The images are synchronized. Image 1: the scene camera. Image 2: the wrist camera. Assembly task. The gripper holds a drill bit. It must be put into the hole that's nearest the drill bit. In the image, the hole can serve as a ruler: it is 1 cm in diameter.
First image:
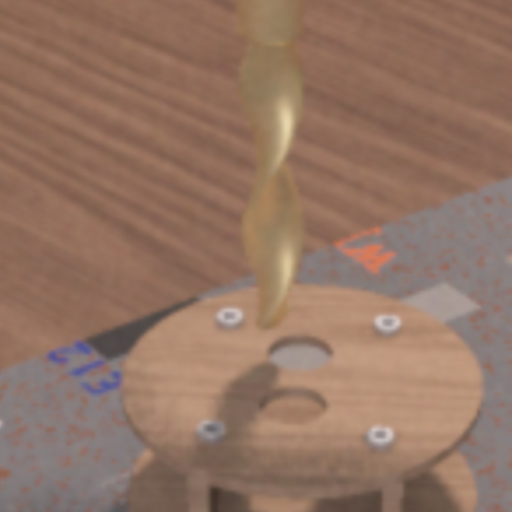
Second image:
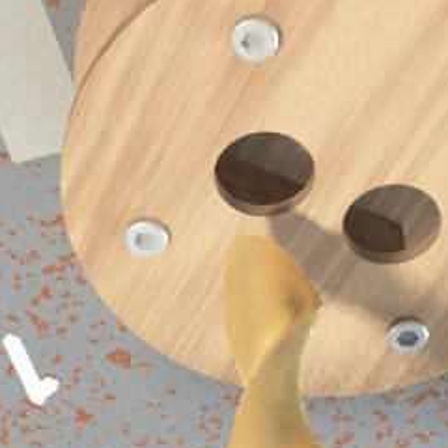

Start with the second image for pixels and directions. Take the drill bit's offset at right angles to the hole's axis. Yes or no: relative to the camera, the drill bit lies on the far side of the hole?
Yes
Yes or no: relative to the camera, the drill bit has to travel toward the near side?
Yes
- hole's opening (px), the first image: (300, 352)
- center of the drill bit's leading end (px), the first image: (272, 315)
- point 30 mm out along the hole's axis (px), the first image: (300, 181)
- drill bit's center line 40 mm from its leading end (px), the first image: (270, 75)
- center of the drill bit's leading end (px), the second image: (271, 263)
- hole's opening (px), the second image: (264, 175)
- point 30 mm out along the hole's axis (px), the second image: (275, 380)
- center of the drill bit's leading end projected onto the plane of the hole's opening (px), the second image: (268, 213)
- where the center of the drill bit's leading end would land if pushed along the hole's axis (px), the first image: (273, 360)
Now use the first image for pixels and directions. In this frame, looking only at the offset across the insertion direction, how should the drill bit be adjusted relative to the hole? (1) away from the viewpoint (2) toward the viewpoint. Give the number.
1
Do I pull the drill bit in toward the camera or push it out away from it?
Push it out away from the camera, 2.1 mm.
